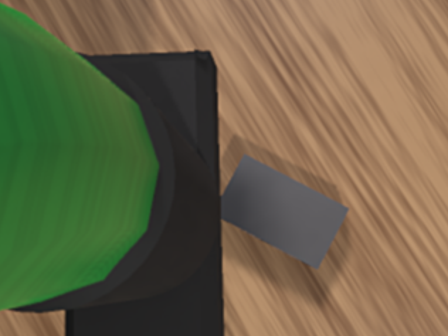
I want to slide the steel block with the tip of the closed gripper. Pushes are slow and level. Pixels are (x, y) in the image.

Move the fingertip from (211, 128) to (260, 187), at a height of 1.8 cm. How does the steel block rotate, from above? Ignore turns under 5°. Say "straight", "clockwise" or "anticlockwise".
straight
